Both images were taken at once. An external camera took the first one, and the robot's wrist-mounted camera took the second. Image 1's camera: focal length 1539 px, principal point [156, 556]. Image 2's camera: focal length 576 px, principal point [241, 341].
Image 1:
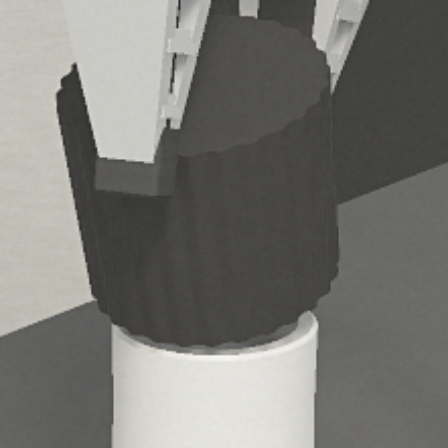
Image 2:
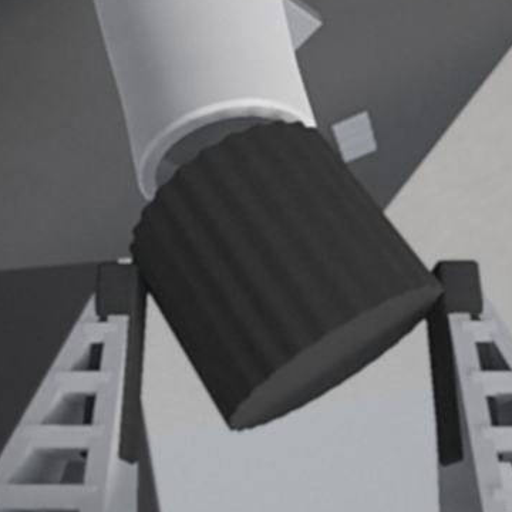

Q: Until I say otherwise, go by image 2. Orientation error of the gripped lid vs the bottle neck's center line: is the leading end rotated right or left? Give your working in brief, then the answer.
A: Leading end at [232, 211]
20 mm back along its center line: [299, 311]
If it were straight, that would be at [260, 327]
The difference has a component of 41.8 px right
At about 6.77 px/mm, that's 41.8 / 6.77 = 6.2 mm
Its back end leans asin(6.2 / 20) = 18° that way, so its leading end points left
=> left
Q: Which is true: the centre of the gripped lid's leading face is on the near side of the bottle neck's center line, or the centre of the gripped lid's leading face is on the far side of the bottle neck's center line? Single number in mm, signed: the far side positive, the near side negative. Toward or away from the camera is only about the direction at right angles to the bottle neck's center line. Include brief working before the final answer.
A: Image 2: leading end at [232, 211], bottle neck at [230, 170]
Image 1: leading end at [213, 268], bottle neck at [214, 318]
Let g be the gap along the axis, d the offset away from image 2's camera, and s the offset to the right in image 2
s ≈ -1.3 mm
In image 2 it looks 6.2 mm out along the axis: 0.82 g + 0.57 d = 6.2
In image 1 it looks -0.2 mm across the axis (right is positive): -0.95 d - 0.32 s = -0.2
Solving: g = 7.1 mm, d = 0.6 mm
=> 0.6
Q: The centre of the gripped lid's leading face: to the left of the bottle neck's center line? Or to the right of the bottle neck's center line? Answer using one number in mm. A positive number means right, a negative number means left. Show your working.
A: Leading end at [232, 211], bottle neck at [230, 170]
Gap along the axis ≈ 7.1 mm
Pushed straight on, it lands at [223, 175]
Its miss has a component of 8.3 px left
Scale that way ≈ 6.18 px/mm
Offset = 8.3 / 6.18 = 1.3 mm
=> -1.3
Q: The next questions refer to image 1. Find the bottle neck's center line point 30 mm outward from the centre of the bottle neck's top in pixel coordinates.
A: [217, 109]
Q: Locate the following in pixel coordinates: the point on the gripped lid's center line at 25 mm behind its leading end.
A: [195, 113]
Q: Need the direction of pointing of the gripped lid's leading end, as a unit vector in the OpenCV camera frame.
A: [0.12, 0.69, 0.72]
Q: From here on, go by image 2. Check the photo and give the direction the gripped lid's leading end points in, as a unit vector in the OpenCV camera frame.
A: [-0.51, -0.81, 0.31]
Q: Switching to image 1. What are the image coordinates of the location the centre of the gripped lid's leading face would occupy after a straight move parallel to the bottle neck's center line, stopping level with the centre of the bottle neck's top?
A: [213, 314]
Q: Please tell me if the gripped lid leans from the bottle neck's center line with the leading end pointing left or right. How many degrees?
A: right, 6°
